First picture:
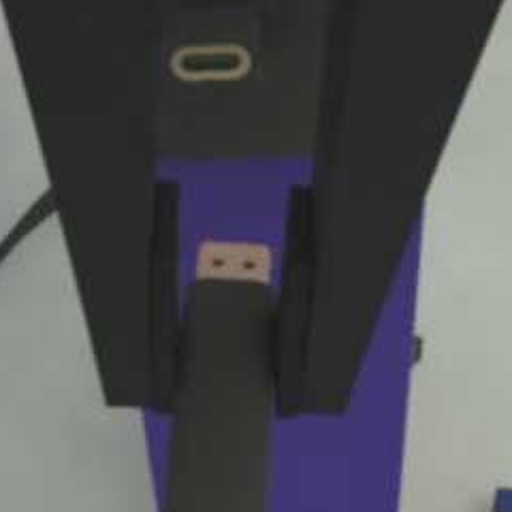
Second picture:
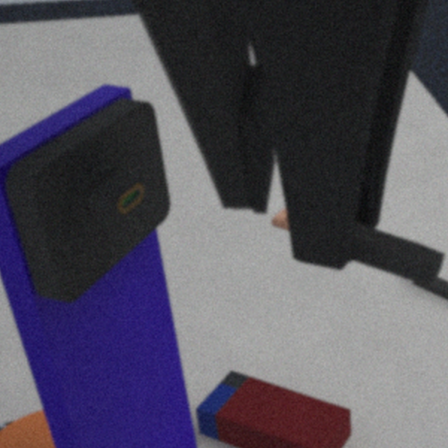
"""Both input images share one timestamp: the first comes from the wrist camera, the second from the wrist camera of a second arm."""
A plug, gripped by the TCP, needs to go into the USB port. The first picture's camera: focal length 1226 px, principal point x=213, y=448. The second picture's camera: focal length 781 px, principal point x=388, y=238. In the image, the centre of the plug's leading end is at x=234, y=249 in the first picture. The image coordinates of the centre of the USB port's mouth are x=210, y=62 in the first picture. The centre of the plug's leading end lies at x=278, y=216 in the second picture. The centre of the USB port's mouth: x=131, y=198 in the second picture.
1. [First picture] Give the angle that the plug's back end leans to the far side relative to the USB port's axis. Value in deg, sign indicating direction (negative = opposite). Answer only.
8

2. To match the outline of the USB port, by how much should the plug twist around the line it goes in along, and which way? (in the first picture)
Anticlockwise, 5°.

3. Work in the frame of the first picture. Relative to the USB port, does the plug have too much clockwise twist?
Yes.
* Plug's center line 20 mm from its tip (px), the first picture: x=224, y=388
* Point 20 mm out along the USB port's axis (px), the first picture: x=206, y=149
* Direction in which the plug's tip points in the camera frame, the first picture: [0.07, -0.84, 0.54]
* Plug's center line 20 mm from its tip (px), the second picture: x=352, y=240
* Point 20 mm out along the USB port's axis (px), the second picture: x=200, y=210
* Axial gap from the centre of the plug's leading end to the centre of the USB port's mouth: 39.7 mm
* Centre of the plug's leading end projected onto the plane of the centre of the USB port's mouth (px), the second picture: x=139, y=192
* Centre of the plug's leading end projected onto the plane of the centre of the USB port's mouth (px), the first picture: x=238, y=62
